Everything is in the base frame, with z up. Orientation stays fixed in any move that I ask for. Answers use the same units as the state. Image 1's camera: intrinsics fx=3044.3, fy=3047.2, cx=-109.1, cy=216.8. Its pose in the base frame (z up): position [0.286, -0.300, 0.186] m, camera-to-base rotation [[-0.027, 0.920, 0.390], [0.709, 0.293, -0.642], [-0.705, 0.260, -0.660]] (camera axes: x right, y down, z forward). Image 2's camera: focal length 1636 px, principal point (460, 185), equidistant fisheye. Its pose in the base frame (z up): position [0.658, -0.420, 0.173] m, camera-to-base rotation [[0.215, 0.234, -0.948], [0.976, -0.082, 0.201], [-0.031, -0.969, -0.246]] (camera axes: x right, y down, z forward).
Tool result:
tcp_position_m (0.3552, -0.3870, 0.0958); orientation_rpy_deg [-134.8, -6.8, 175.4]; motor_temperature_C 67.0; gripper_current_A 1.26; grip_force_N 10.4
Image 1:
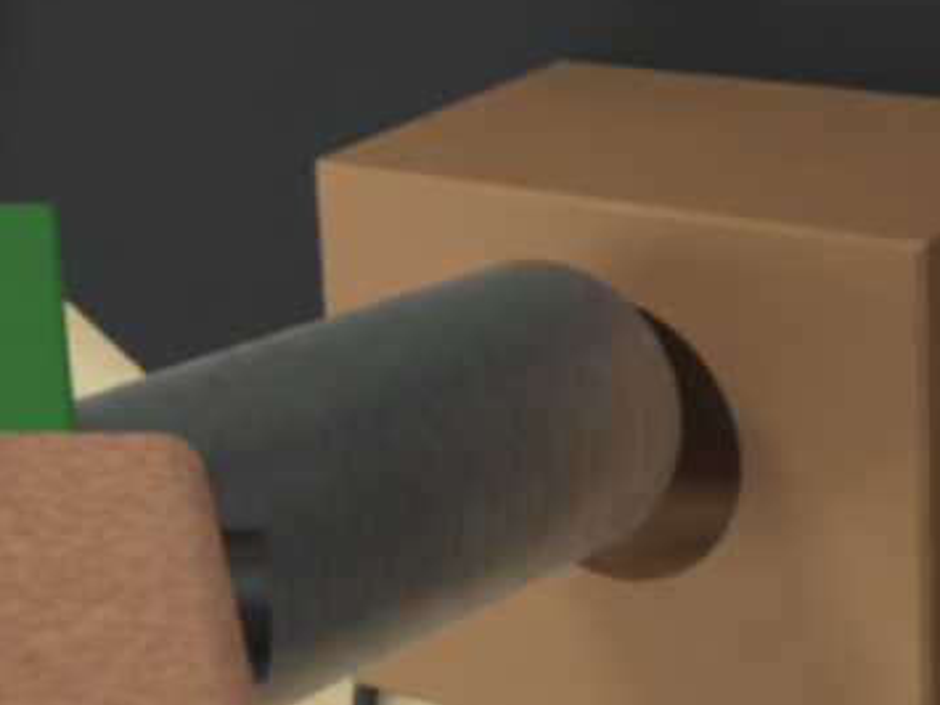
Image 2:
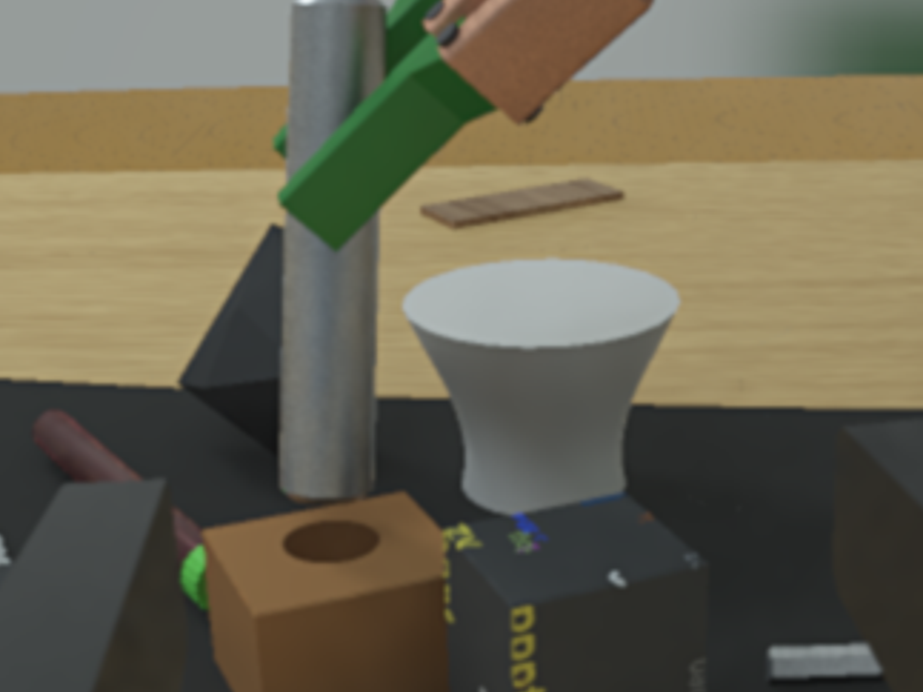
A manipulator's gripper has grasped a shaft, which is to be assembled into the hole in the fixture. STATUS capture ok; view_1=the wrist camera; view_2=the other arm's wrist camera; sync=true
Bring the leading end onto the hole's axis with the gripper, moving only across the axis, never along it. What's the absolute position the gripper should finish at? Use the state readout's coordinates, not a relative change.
(0.3603, -0.3873, 0.0958)
